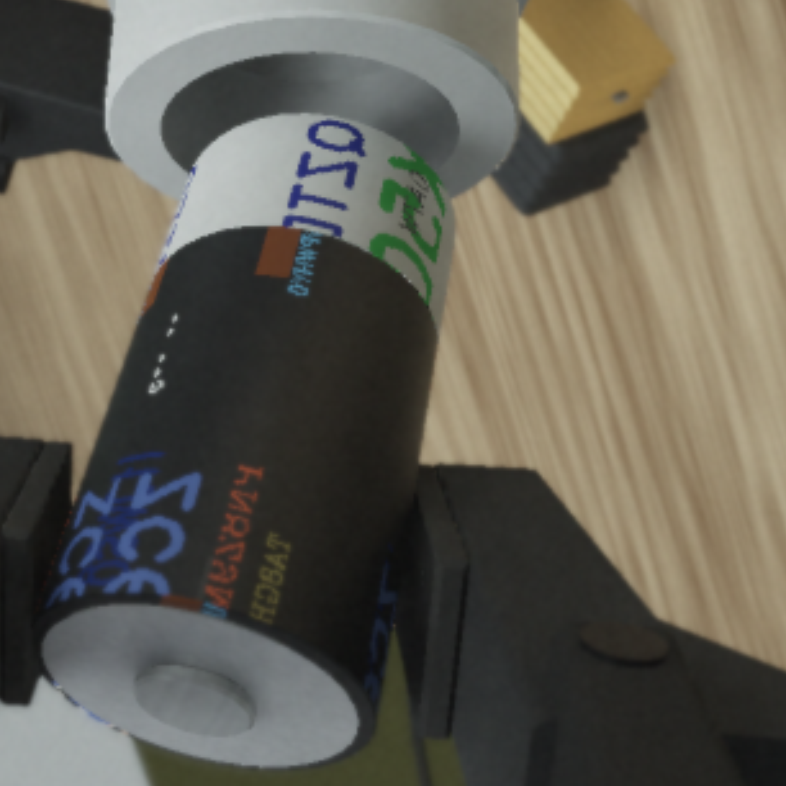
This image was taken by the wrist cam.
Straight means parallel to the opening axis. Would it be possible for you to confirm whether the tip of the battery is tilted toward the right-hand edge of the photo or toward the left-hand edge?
It is tilted toward the right-hand edge.
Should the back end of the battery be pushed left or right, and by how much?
Right, 9°
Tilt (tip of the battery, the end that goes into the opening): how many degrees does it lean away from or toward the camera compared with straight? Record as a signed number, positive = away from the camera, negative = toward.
19°
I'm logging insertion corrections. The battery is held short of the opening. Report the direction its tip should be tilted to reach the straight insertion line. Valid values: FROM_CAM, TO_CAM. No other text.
TO_CAM
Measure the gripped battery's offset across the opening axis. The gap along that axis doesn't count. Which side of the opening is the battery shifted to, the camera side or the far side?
The far side, 5 mm.
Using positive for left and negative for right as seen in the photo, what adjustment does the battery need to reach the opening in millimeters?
+1 mm
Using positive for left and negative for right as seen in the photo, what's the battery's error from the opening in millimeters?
-1 mm
